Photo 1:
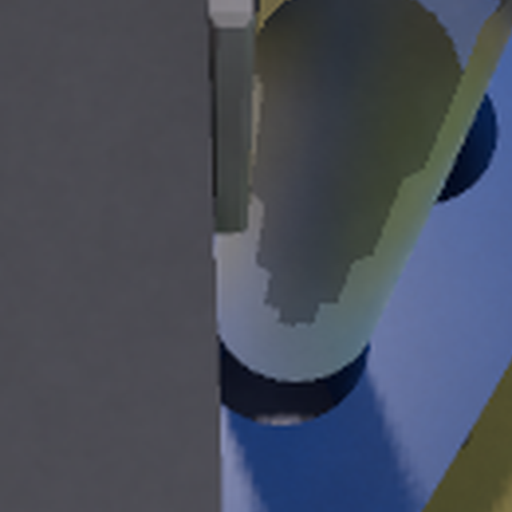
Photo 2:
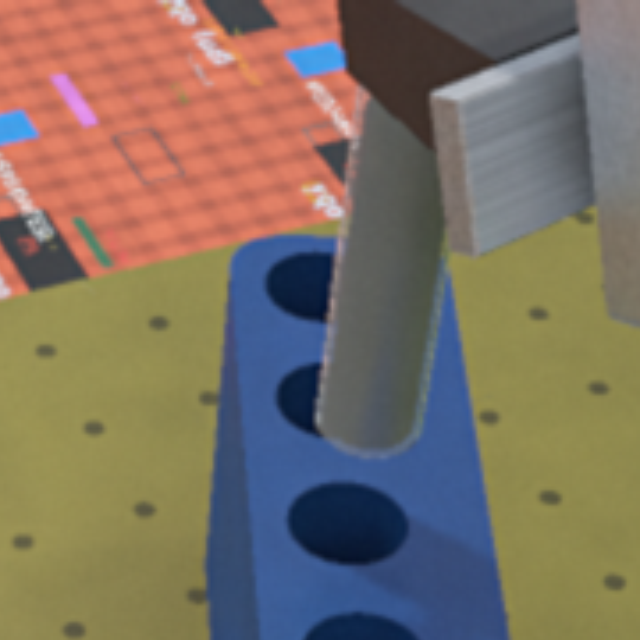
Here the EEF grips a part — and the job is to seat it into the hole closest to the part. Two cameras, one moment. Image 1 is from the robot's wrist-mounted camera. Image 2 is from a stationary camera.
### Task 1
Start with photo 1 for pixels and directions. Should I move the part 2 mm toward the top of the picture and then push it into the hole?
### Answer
Yes. It's already straight, so go ahead.
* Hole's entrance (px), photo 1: (280, 339)
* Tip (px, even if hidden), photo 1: (295, 303)
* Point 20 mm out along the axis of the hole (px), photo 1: (290, 298)
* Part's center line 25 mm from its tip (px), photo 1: (313, 236)
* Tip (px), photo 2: (368, 427)
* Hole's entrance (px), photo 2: (347, 523)
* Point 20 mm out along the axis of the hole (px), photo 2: (359, 438)
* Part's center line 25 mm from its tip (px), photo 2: (384, 312)
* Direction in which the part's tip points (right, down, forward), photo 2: [-0.04, 0.65, 0.76]
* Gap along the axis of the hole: 24 mm
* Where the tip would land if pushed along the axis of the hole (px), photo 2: (354, 528)
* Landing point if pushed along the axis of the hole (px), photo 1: (282, 351)
